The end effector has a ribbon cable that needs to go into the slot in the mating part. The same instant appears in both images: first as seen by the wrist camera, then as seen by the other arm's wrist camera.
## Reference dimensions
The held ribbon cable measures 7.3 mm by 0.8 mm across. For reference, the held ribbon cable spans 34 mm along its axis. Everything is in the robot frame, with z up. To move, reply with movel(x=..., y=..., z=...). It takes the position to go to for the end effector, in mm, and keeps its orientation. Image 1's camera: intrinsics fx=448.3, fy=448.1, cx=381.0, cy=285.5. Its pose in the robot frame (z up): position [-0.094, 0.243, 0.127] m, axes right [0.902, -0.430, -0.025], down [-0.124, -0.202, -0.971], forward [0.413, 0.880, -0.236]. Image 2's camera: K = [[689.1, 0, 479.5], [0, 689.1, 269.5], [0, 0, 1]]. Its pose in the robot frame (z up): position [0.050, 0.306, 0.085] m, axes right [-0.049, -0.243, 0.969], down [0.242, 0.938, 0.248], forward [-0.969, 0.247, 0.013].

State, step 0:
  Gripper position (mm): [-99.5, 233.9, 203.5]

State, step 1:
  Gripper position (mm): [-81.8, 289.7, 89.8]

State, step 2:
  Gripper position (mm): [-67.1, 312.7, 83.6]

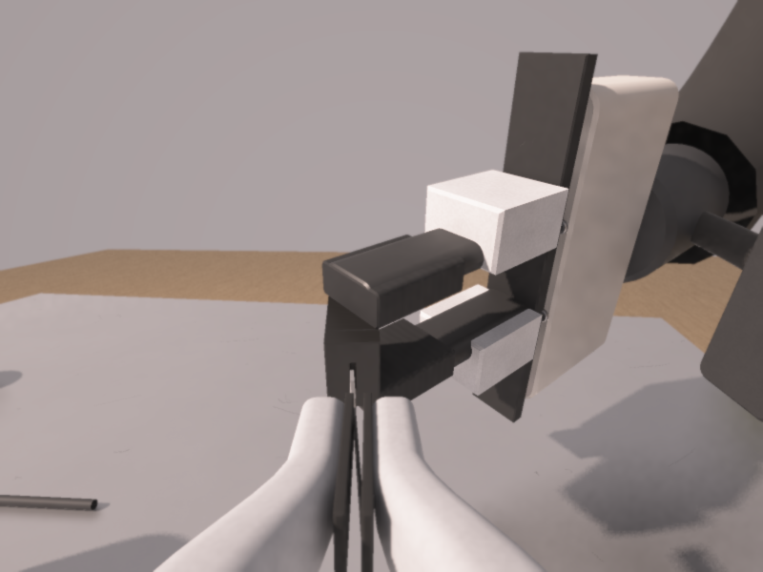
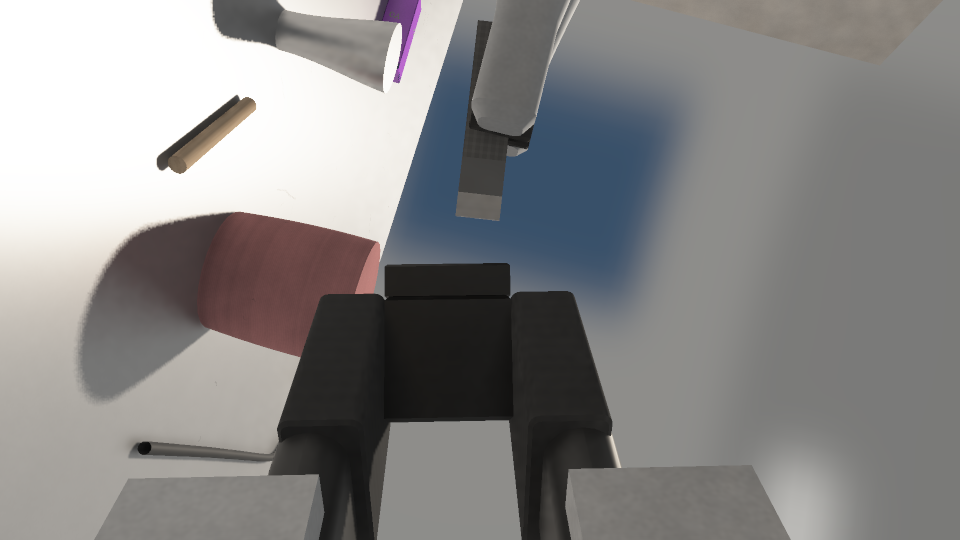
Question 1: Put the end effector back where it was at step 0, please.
movel(x=-99.5, y=233.9, z=203.5)
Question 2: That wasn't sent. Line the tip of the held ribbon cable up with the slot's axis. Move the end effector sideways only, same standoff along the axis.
movel(x=-66.6, y=313.9, z=78.8)
